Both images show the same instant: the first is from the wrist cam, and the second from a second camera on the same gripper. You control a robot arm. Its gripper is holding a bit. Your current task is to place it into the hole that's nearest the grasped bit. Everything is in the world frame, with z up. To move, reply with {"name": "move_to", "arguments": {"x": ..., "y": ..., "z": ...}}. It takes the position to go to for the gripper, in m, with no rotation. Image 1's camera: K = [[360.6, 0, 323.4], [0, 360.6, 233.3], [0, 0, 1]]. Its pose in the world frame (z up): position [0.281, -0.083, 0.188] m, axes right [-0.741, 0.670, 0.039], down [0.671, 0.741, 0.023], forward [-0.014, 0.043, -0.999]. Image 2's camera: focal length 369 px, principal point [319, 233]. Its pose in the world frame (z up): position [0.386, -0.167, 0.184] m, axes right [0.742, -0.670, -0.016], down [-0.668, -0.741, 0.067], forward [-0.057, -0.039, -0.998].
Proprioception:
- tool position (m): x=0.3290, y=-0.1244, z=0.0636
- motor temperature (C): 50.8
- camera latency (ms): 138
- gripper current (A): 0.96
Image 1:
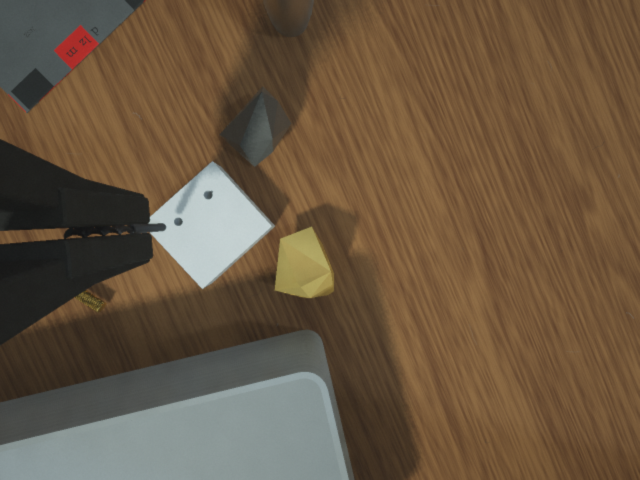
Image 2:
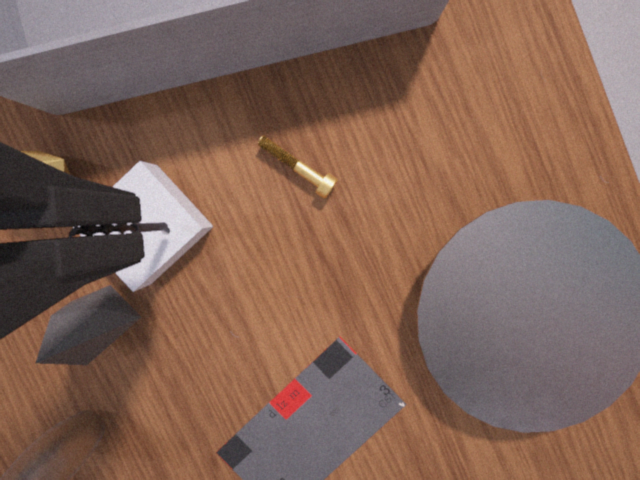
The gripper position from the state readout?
x=0.3290, y=-0.1244, z=0.0636
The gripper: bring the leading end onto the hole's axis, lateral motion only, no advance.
{"name": "move_to", "arguments": {"x": 0.3248, "y": -0.1239, "z": 0.0636}}
